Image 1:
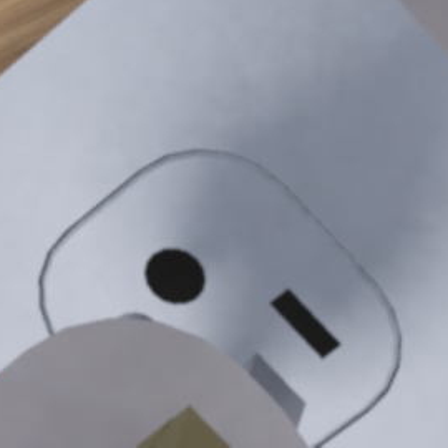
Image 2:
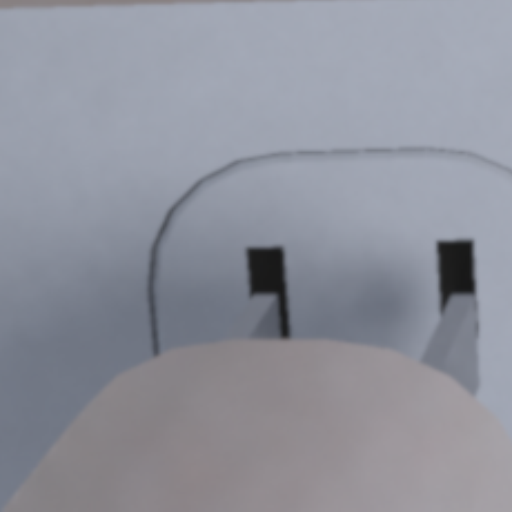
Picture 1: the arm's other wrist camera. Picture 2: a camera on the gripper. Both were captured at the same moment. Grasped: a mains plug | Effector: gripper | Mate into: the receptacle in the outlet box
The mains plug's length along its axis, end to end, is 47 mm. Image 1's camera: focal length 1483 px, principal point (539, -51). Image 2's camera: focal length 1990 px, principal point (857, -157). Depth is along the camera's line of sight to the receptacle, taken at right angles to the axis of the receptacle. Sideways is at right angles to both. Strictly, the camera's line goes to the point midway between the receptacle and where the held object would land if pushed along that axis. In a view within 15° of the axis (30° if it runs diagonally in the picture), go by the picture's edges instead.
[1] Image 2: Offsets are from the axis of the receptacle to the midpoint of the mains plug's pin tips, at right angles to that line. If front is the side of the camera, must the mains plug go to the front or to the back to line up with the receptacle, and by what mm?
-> To the back, 1.1 mm.
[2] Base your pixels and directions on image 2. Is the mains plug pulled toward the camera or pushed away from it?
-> pulled
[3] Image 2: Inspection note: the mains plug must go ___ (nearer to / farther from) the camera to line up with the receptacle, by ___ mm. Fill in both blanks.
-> Farther from, 1.1 mm
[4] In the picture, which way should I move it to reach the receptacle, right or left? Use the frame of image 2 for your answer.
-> left
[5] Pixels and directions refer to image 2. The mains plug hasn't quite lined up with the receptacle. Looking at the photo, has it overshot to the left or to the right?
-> It has overshot to the right.
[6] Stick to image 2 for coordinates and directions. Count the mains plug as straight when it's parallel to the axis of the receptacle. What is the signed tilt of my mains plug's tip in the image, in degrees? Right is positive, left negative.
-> 5°
